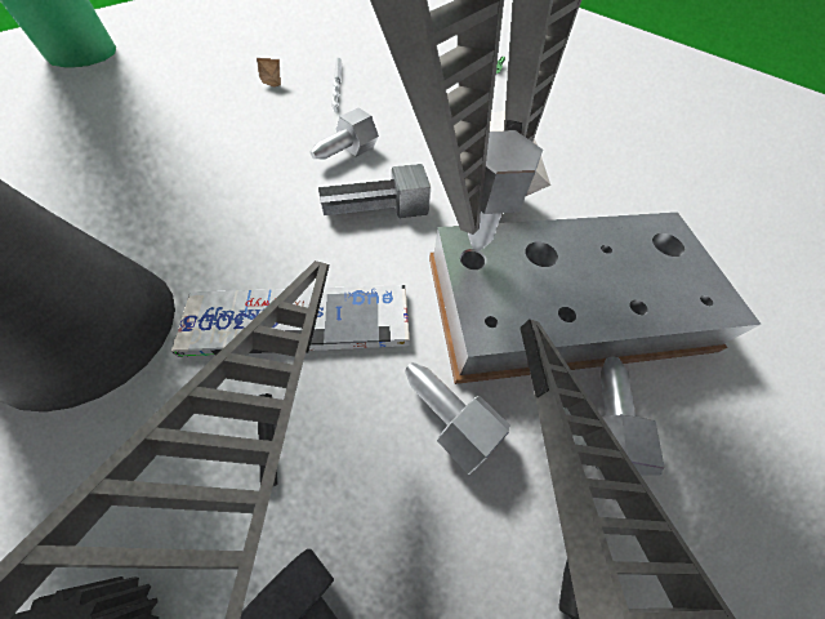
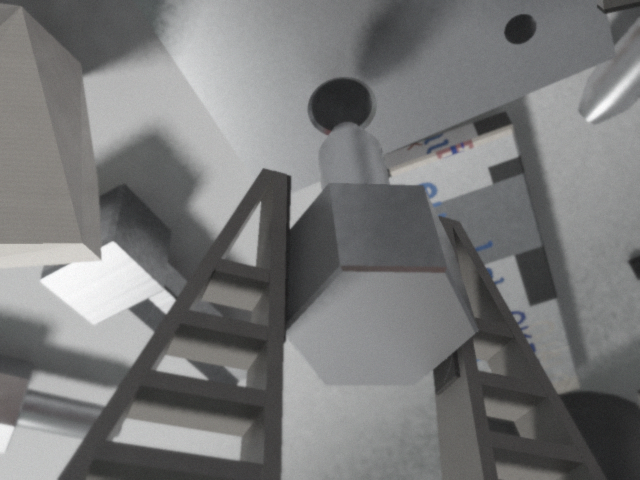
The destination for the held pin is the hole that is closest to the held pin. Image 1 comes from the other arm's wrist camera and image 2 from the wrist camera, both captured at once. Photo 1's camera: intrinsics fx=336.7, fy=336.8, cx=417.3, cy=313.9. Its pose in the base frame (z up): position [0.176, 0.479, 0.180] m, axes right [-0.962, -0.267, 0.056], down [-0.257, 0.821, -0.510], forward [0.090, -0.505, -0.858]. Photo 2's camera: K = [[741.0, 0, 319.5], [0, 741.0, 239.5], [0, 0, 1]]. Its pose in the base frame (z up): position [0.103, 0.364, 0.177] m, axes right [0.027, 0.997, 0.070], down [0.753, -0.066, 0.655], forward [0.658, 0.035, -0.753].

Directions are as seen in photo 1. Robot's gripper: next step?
It's lined up and straight, so guide it straight in.
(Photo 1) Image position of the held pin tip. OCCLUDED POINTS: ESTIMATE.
[477, 245]
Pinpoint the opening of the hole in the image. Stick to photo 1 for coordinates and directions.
[473, 259]
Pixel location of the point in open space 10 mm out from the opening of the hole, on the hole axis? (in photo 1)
[477, 244]
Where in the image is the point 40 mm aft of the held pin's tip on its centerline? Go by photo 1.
[502, 163]
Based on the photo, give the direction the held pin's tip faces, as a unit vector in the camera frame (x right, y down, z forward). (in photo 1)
[-0.06, 0.51, 0.86]
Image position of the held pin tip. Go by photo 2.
[346, 135]
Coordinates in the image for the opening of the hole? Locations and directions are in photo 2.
[342, 108]
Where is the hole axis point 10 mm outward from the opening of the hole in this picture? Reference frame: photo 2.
[347, 139]
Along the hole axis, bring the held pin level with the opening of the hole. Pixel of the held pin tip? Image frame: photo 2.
[341, 107]
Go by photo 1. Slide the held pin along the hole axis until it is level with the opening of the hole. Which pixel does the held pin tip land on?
[473, 259]
